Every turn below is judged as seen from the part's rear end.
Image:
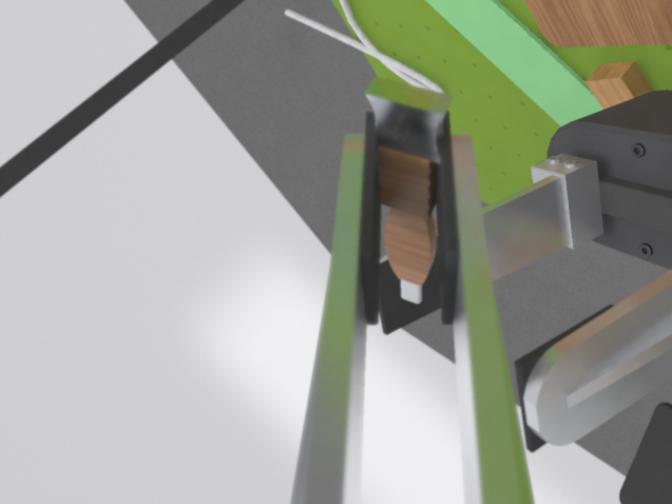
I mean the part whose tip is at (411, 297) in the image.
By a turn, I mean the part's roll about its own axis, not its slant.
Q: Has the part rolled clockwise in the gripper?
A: yes
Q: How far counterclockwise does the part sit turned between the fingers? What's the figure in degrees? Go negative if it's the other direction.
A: -22
